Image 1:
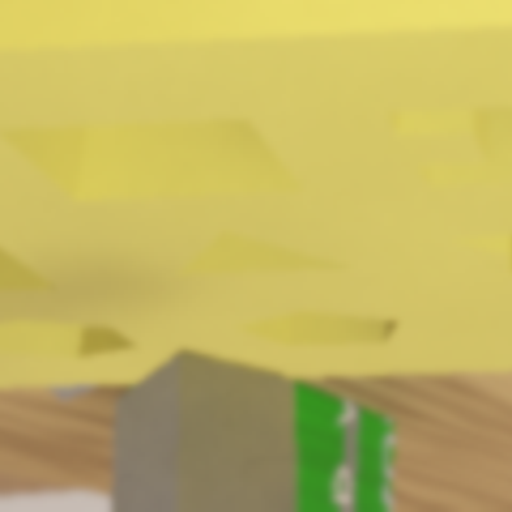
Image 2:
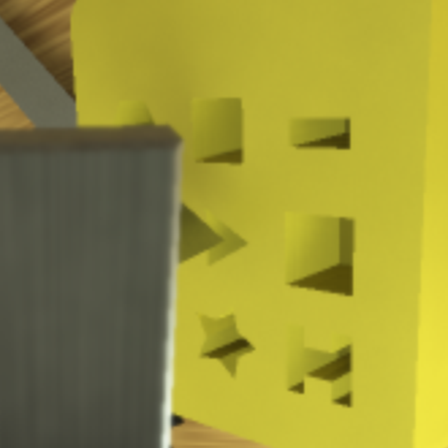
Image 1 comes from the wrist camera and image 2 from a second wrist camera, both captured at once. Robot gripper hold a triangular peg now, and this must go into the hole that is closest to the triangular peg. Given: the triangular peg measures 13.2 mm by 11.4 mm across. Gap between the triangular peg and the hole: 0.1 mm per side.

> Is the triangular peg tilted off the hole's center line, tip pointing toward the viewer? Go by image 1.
No
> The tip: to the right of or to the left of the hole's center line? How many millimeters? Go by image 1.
Left, 3.3 mm
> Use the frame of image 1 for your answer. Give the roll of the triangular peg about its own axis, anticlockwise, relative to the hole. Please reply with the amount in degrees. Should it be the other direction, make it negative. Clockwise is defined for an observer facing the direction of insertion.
-6
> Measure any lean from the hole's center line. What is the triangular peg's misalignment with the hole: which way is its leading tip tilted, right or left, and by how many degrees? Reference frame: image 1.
Left, 5 degrees
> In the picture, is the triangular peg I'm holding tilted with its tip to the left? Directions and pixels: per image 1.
Yes
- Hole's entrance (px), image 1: (251, 258)
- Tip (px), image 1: (196, 370)
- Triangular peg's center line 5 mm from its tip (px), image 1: (196, 445)
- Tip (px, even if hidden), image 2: (198, 232)
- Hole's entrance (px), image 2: (220, 239)
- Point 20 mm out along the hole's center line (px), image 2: (159, 259)
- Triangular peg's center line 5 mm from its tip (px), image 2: (183, 239)
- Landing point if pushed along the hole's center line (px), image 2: (221, 225)
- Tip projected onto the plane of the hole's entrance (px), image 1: (207, 259)
